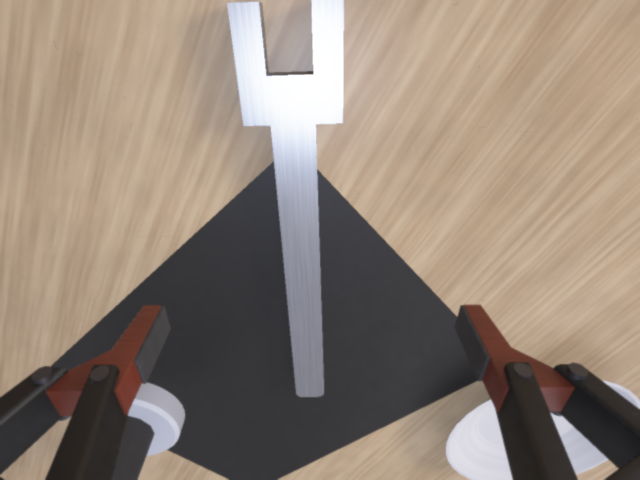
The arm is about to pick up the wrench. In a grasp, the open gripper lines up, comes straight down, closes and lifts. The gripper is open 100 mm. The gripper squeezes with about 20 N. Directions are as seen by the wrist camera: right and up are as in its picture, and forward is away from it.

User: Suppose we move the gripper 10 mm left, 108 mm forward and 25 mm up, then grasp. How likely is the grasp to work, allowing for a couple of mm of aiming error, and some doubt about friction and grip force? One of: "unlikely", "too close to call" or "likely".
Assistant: too close to call

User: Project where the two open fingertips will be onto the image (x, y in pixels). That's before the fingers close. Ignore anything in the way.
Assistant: [221, 241] and [378, 241]

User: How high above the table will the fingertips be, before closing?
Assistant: 12 mm

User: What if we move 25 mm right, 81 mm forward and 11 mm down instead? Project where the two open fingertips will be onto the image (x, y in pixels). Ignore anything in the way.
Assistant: [271, 306] and [447, 305]

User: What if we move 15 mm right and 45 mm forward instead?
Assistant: [240, 297] and [453, 296]
